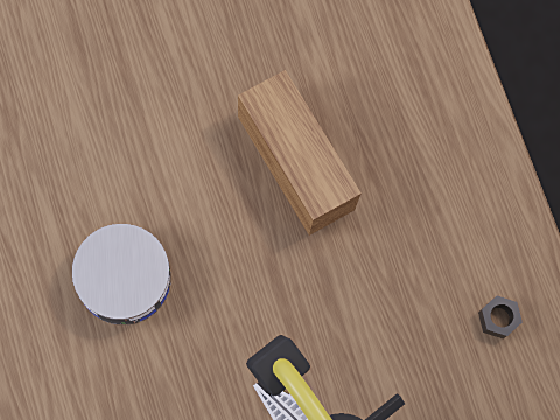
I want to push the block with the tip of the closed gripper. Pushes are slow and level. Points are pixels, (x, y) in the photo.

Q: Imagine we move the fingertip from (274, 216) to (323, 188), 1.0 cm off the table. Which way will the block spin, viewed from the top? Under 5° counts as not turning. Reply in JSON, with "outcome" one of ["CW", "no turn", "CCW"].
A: {"outcome": "CCW"}
